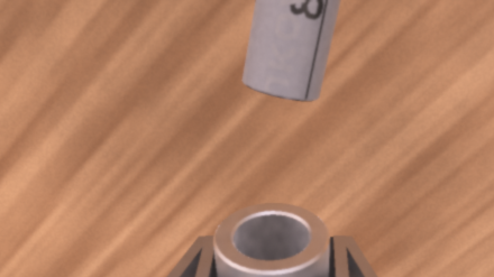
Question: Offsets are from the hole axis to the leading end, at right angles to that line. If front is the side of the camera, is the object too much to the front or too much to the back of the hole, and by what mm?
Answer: Too much to the back, 1 mm.
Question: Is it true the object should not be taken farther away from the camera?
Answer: Yes
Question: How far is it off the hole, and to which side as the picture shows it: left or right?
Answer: 2 mm to the right
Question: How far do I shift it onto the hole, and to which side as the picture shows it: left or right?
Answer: 2 mm to the left
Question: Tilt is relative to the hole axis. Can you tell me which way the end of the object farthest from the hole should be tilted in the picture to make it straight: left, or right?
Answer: Left
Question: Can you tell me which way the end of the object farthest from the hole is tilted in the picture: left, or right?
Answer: Right
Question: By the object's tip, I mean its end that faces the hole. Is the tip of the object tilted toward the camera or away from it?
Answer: toward
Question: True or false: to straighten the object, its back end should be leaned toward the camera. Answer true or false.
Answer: true
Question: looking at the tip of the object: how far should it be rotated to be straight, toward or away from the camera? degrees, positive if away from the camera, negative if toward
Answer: +15°
